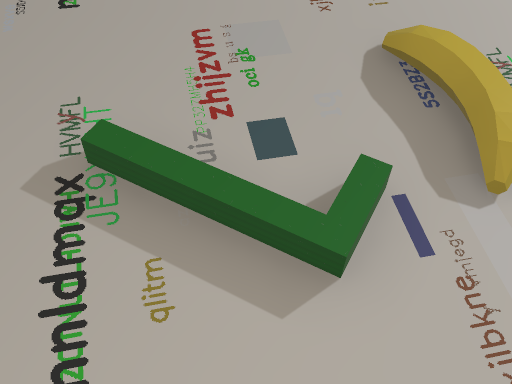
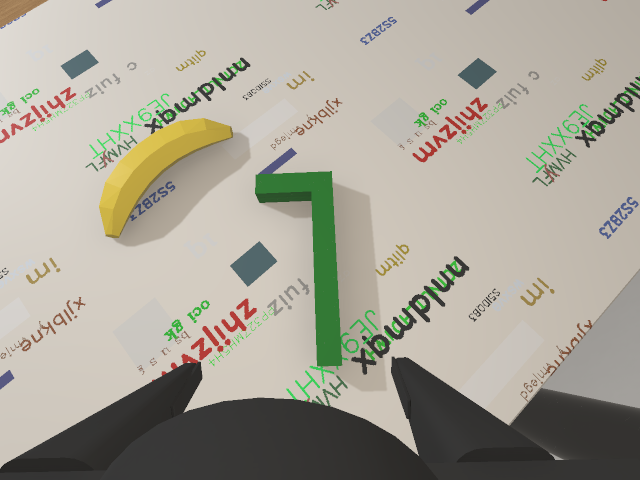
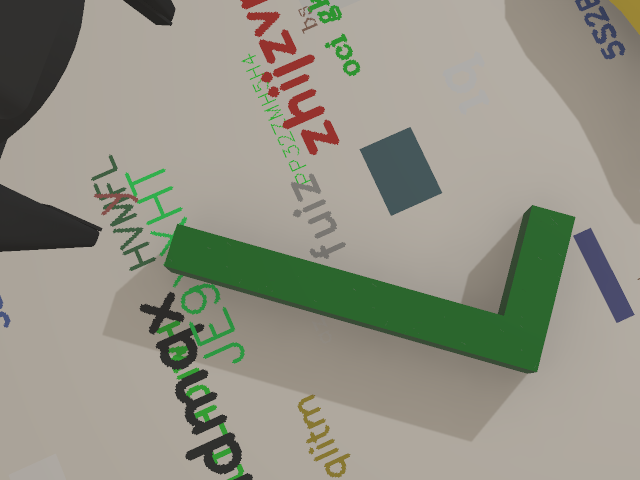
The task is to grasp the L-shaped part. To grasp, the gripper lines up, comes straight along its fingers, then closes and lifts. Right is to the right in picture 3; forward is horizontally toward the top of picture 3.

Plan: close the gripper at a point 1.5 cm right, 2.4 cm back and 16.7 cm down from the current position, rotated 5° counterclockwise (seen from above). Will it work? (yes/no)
yes
